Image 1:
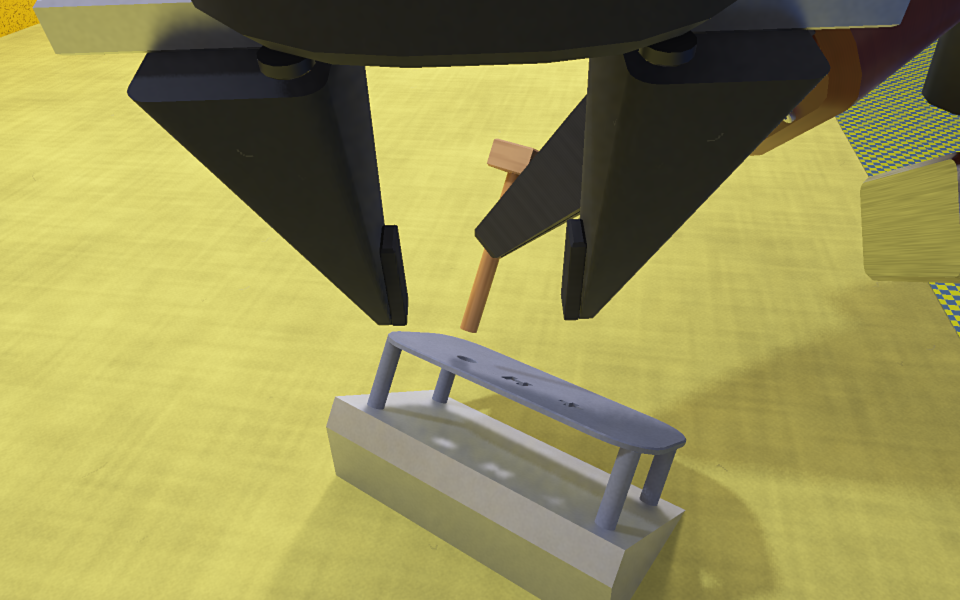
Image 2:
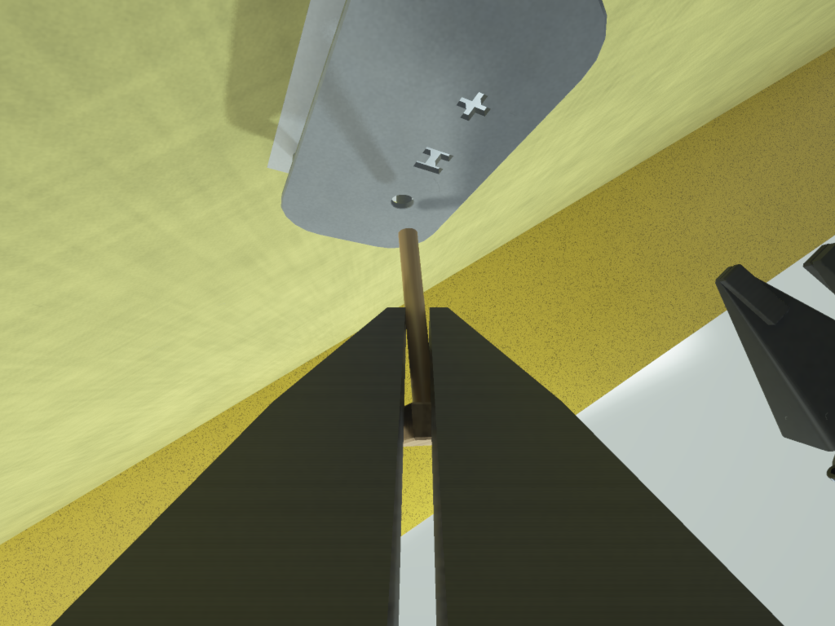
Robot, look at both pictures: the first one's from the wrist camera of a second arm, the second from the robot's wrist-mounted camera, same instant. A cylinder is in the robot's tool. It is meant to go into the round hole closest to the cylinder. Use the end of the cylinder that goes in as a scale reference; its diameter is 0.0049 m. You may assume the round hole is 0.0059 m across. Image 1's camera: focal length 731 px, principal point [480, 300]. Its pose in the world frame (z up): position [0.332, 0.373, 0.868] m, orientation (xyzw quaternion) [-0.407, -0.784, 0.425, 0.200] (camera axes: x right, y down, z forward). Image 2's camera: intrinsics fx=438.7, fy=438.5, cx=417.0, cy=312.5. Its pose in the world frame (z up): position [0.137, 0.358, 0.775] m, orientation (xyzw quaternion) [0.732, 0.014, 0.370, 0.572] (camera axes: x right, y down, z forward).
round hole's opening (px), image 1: [467, 359]
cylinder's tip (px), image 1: [468, 330]
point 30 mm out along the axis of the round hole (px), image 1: [499, 256]
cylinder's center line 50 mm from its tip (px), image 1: [523, 153]
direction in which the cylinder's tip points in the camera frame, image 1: [-0.29, 0.94, 0.15]
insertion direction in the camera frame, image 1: [-0.30, 0.95, 0.10]
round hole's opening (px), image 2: [402, 202]
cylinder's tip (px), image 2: [407, 233]
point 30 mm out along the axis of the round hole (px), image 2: [405, 310]
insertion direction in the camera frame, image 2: [-0.04, -0.93, 0.37]
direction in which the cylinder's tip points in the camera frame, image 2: [-0.09, -0.93, 0.37]
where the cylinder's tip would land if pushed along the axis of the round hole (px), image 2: [406, 206]
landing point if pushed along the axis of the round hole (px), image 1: [459, 357]
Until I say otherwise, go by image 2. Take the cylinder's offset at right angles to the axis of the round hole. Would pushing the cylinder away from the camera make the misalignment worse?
Yes
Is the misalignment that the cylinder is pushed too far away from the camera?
Yes
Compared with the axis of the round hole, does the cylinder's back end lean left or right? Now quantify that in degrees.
right, 3 degrees
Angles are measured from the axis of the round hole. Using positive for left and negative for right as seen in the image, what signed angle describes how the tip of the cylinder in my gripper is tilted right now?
3°
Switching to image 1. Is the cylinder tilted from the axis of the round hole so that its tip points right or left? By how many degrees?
0 degrees
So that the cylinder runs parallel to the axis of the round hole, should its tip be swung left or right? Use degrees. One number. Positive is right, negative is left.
0
